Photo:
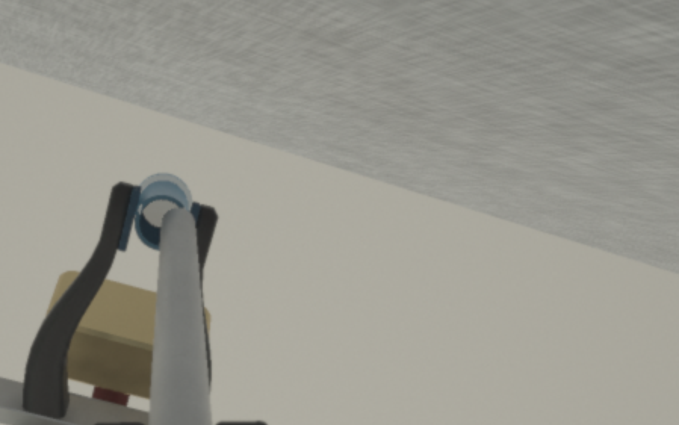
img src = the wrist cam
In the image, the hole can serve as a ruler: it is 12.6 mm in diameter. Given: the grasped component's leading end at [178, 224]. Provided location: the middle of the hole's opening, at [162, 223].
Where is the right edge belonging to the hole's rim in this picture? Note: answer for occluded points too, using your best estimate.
[184, 223]
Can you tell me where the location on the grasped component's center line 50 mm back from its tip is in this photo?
[178, 271]
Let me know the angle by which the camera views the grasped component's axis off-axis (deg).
12 deg
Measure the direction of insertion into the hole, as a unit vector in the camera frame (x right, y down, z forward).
[-0.03, -0.37, 0.93]
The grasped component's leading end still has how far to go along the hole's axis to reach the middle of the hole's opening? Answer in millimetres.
Can't tell exactly from nearly end-on: probably 0 to 22 mm. A look from the side would help.
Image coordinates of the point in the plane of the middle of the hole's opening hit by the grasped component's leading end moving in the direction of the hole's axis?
[178, 222]
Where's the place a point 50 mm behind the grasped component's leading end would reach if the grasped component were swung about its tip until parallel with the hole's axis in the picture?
[179, 262]
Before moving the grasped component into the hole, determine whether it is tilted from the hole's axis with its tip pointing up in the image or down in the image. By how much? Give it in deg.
up, 2 deg
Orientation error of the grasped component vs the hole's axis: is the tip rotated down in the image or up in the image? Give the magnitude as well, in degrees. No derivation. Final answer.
up, 2 deg
